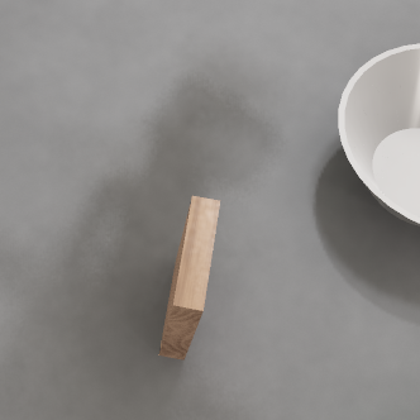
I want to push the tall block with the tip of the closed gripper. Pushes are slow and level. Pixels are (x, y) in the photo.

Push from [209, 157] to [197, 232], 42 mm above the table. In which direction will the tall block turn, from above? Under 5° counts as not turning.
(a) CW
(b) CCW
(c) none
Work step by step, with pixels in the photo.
In the photo, it goes mostly down.
The center of mass is at [187, 282]. Projected to the push's height, it's at [189, 275].
The push's line passes through the center of mass.
Pushing down, through the center of mass, slides it with almost no turn.
Answer: c
